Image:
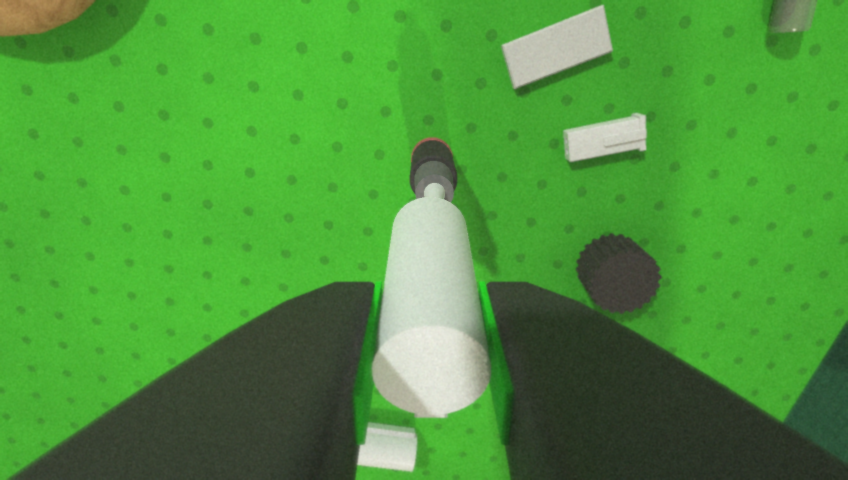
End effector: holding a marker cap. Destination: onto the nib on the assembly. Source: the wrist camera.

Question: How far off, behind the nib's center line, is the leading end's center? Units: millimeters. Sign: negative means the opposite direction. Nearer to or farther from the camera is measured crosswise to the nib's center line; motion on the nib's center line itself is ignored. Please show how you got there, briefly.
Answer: Leading end at (429, 230), nib at (435, 203)
Gap along the axis ≈ 20.7 mm
Pushed straight on, it lands at (428, 203)
Its miss has a component of 0.5 px toward the viewer
Scale that way ≈ 3.43 px/mm
Offset = 0.5 / 3.43 = 0.1 mm
=> -0.1
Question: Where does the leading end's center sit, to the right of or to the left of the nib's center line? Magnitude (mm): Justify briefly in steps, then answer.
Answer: Leading end at (429, 230), nib at (435, 203)
Gap along the axis ≈ 20.7 mm
Pushed straight on, it lands at (428, 203)
Its miss has a component of 6.6 px to the left
Scale that way ≈ 3.59 px/mm
Offset = 6.6 / 3.59 = 1.8 mm
=> 1.8 mm left
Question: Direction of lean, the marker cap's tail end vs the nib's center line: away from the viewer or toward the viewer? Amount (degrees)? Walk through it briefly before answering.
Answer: If it were straight, the marker cap would be seen about 21° from end-on
It's seen about 27° from end-on
Its tail end leans 27 - 21 = 6° away from the viewer, so its leading end points toward the viewer
=> 6° away
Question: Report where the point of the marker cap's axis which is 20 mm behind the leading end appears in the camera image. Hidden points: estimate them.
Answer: (430, 276)
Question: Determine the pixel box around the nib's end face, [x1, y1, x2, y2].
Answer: [428, 197, 442, 210]
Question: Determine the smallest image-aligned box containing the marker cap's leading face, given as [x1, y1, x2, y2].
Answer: [392, 196, 466, 262]
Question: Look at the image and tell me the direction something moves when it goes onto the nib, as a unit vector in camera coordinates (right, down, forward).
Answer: [0.00, -0.38, 0.92]
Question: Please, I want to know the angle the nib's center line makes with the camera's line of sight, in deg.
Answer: 18
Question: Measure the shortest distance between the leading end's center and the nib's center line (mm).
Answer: 1.8
